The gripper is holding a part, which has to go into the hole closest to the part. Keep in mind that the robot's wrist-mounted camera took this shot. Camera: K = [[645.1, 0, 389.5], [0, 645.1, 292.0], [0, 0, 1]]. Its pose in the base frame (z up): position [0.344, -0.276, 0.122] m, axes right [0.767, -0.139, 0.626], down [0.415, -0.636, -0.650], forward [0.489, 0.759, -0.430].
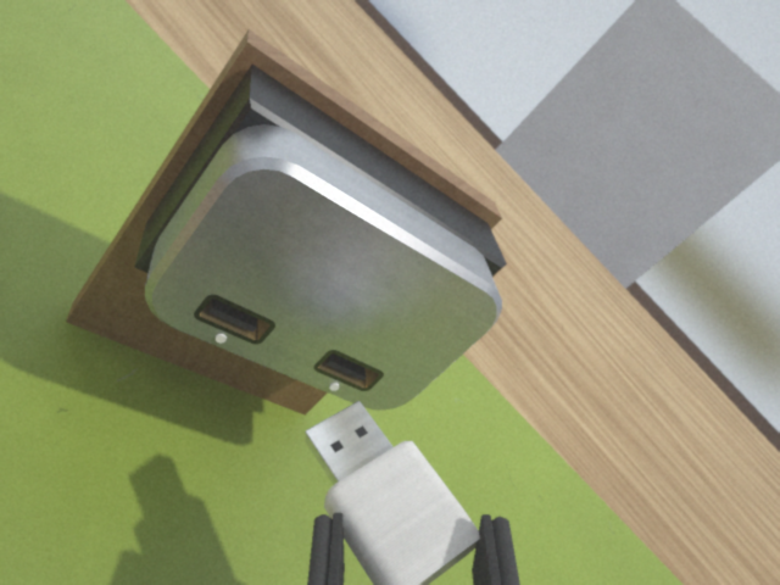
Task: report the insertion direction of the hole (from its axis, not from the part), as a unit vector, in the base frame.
[0.00, 1.00, 0.00]
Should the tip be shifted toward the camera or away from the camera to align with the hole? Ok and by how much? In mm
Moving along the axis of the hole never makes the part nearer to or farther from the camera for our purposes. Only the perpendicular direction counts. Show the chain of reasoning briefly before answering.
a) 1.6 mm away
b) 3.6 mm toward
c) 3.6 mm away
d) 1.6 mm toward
Tip at (331, 420), hole at (349, 371)
Gap along the axis ≈ 15.5 mm
Pushed straight in, it lands at (326, 361)
Its miss has a component of 12.0 px toward the camera
Scale that way ≈ 3.33 px/mm
Offset = 12.0 / 3.33 = 3.6 mm
=> c
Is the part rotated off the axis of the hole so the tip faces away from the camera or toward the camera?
toward
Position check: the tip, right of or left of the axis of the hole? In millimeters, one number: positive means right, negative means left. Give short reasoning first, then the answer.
Tip at (331, 420), hole at (349, 371)
Gap along the axis ≈ 15.5 mm
Pushed straight in, it lands at (326, 361)
Its miss has a component of 21.4 px left
Scale that way ≈ 4.81 px/mm
Offset = 21.4 / 4.81 = 4.4 mm
=> -4.4
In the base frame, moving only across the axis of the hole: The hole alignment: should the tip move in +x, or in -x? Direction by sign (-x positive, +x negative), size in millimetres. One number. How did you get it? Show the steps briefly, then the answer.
Move right ≈ 4.5 mm, along [0.76, 0.00, 0.65]
Move away from the camera ≈ 3.6 mm, along [0.65, 0.00, -0.76]
x: 4.5 × 0.76 + 3.6 × 0.65 = 5.8 mm
=> -5.8
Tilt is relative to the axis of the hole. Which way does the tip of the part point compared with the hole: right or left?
Left
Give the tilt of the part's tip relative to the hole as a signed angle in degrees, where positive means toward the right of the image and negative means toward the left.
-27°
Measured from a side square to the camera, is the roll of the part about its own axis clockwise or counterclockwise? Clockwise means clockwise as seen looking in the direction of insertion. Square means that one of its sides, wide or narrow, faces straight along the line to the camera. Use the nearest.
clockwise
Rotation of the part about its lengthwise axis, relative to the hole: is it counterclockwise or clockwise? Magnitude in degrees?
counterclockwise, 38°
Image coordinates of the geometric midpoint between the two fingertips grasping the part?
(410, 541)
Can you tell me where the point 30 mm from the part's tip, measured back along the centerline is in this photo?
(427, 558)
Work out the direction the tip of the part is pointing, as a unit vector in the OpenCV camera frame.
[-0.58, -0.68, 0.45]
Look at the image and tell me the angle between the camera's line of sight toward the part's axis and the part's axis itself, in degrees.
69°
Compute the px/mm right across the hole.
4.8
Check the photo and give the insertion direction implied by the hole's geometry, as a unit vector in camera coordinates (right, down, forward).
[-0.14, -0.64, 0.76]
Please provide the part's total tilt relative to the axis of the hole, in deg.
31°
